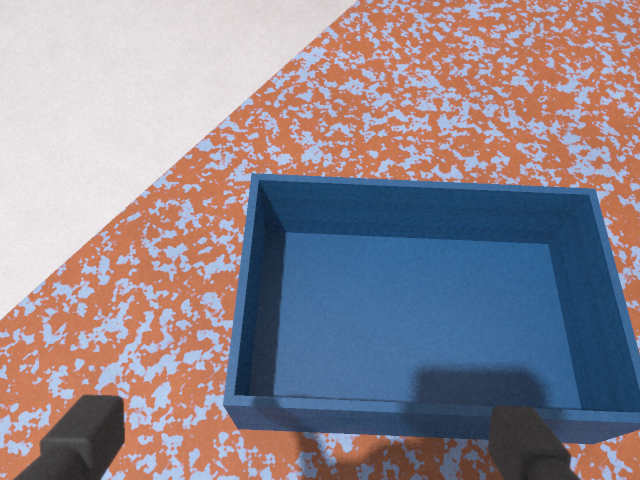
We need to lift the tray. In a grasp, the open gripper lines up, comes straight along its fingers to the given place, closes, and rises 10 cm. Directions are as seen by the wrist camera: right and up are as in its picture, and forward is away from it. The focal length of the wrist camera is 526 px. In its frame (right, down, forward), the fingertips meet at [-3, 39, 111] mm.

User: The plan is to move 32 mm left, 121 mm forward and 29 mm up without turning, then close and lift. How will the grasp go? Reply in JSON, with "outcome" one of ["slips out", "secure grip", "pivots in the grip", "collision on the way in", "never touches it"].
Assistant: {"outcome": "never touches it"}
